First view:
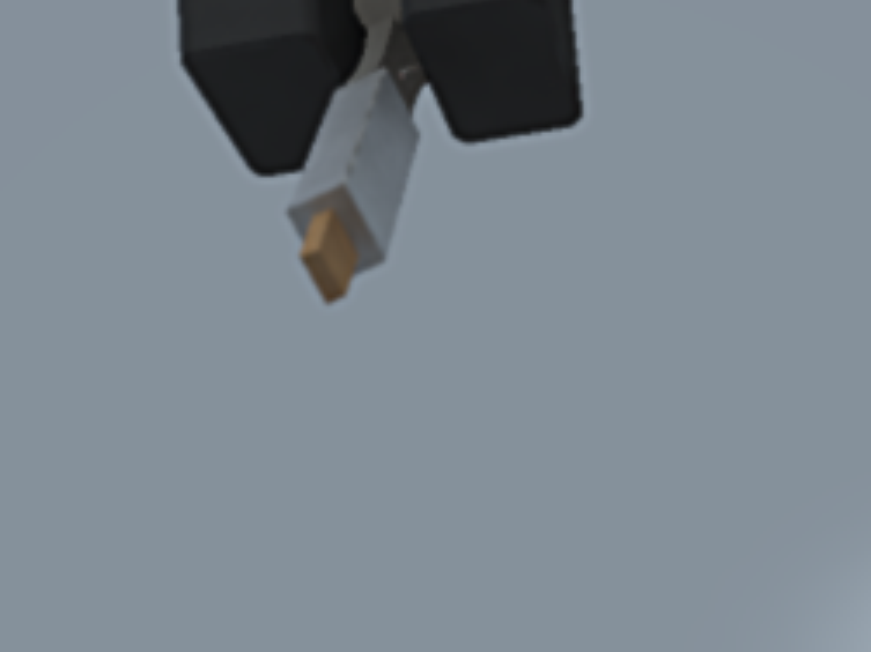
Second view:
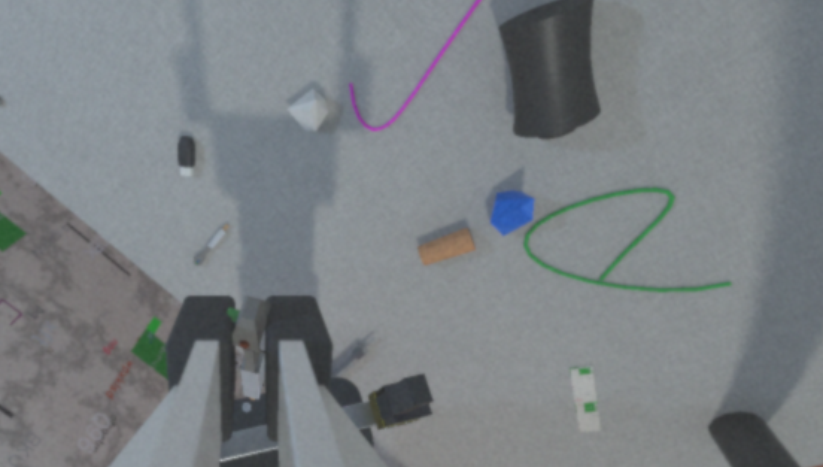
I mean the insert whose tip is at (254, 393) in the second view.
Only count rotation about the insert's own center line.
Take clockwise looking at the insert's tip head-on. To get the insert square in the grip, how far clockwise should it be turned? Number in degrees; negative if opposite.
16
